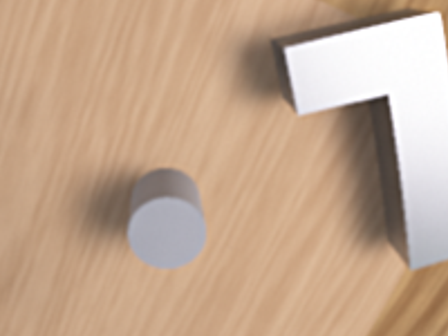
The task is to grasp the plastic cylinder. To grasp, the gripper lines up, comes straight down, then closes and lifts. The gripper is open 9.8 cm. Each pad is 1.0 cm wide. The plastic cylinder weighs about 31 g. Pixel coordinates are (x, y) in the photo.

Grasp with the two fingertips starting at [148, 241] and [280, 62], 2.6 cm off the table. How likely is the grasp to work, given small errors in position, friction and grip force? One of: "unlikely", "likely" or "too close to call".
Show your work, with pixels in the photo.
Way in: a finger hits the plastic cylinder at [138, 249].
Answer: unlikely
